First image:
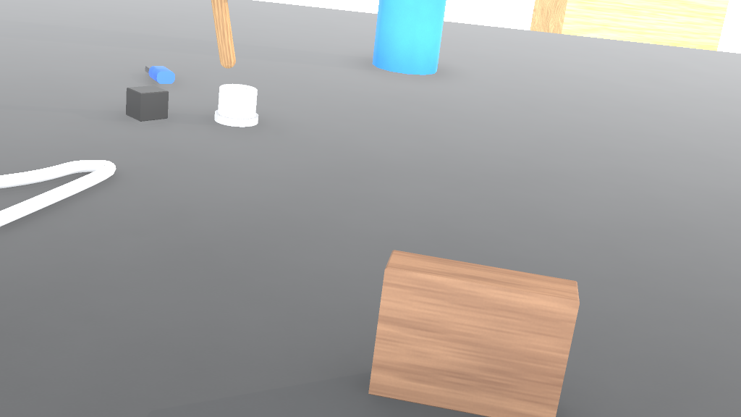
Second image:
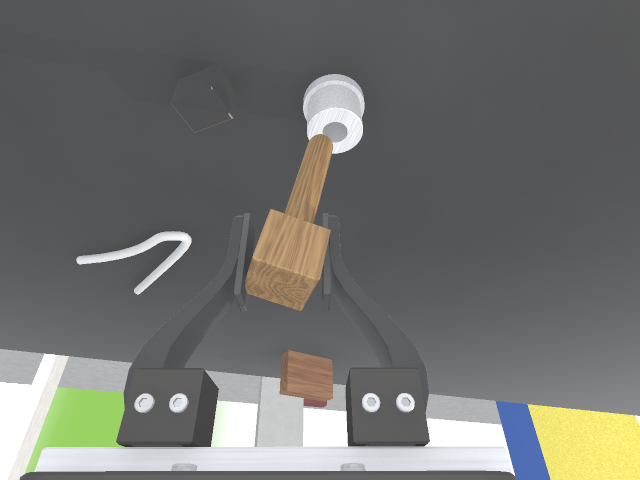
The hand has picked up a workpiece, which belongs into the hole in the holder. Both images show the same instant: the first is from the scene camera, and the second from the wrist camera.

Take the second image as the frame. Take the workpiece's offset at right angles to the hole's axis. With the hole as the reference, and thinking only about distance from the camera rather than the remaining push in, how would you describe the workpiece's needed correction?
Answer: Further from the camera
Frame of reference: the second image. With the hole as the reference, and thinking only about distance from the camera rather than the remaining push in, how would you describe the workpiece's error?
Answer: Closer to the camera than the target
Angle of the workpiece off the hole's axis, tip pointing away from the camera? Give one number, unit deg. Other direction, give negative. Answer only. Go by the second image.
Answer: 6
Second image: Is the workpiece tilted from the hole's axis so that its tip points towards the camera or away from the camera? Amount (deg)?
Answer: away, 6 degrees
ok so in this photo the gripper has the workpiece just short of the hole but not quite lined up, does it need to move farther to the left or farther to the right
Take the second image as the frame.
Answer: farther to the right
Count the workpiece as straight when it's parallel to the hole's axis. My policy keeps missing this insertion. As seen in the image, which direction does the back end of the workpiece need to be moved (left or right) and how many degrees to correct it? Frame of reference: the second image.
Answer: Right, 10 degrees
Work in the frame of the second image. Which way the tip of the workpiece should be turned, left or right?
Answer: It should be turned to the left.
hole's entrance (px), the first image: (238, 88)
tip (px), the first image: (228, 68)
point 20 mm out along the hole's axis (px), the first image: (240, 58)
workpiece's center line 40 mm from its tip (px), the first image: (220, 8)
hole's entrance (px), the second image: (334, 132)
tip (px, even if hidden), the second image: (322, 140)
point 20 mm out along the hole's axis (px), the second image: (336, 162)
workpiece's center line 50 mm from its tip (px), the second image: (297, 224)
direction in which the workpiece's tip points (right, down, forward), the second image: [0.19, -0.74, 0.64]
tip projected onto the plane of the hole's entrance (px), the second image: (322, 122)
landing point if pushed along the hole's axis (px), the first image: (227, 85)
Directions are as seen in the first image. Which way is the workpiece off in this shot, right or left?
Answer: It's off to the left.
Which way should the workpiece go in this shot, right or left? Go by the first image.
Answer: It should go right.
